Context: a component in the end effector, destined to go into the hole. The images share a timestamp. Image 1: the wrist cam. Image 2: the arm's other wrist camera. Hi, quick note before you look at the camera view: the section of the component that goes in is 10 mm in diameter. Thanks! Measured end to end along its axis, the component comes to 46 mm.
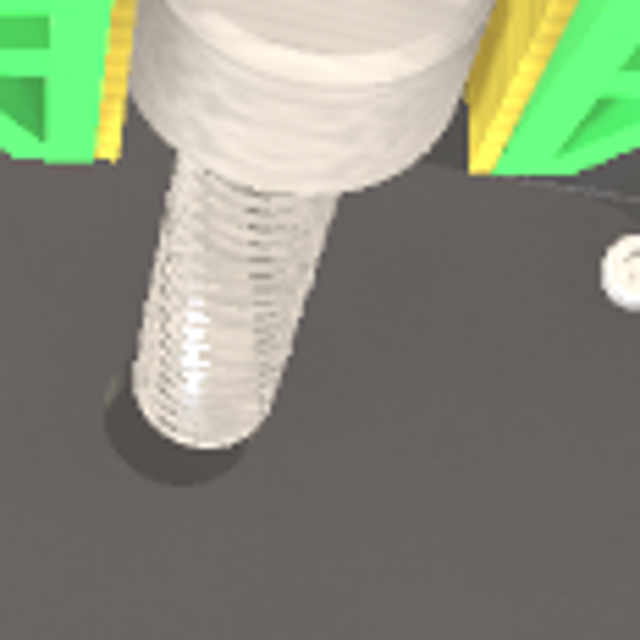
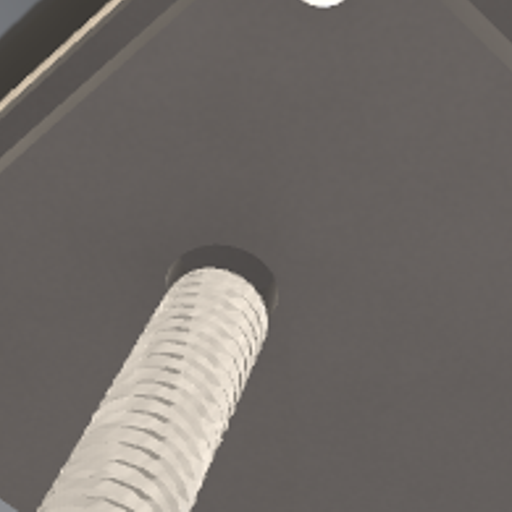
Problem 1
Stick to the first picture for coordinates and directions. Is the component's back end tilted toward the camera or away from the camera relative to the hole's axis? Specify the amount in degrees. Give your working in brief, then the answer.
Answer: Leading end at (202, 389)
30 mm back along its center line: (272, 117)
If it were straight, that would be at (254, 192)
The difference has a component of 81.3 px away from the camera
At about 16.26 px/mm, that's 81.3 / 16.26 = 5.0 mm
Its back end leans asin(5.0 / 30) = 10° that way, so its leading end points toward the camera
=> Away, 10°
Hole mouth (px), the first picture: (179, 413)
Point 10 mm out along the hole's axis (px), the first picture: (192, 360)
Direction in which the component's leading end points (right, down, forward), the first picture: [-0.12, 0.33, 0.94]
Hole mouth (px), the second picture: (221, 290)
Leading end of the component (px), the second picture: (217, 312)
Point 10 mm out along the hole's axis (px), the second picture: (198, 372)
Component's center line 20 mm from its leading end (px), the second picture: (131, 481)
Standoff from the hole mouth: 4.1 mm
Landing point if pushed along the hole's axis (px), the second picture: (226, 281)
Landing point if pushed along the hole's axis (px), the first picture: (196, 410)
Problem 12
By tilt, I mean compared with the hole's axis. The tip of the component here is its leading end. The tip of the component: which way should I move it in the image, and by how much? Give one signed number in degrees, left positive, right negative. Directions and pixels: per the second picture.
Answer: 8°
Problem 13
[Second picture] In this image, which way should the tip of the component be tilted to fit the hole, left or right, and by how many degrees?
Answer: Left, 8 degrees
